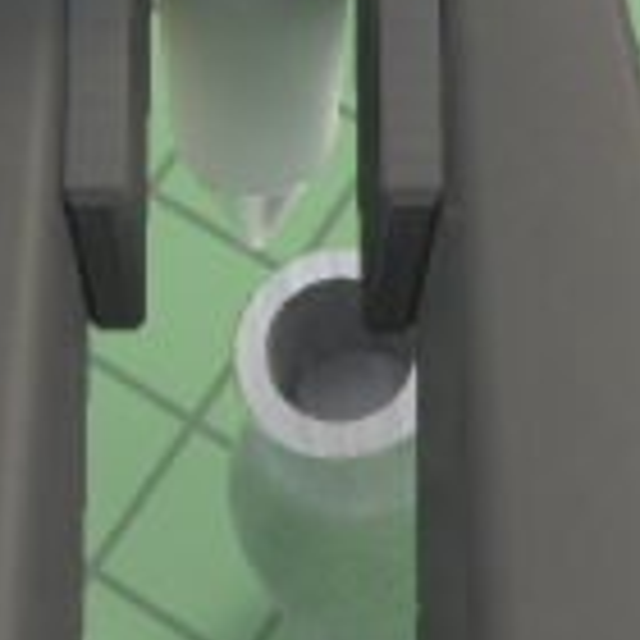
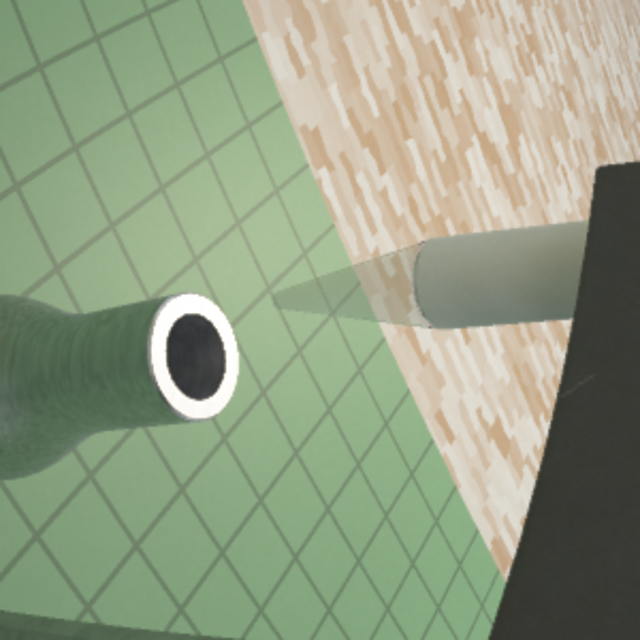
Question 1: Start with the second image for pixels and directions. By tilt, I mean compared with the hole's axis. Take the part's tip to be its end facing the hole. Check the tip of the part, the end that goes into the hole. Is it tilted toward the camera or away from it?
Toward the camera
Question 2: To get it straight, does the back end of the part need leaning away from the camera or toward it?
Toward the camera
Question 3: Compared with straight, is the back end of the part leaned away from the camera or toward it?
Away from the camera
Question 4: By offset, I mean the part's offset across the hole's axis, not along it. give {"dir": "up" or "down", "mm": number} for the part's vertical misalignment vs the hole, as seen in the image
{"dir": "up", "mm": 4.9}
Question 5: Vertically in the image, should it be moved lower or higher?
Lower
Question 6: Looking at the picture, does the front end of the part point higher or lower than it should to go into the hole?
higher
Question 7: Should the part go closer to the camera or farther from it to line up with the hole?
Farther
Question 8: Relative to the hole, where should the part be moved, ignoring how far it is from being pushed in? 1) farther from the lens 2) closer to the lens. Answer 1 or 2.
1
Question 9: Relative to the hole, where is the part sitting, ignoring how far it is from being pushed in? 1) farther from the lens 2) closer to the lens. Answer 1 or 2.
2
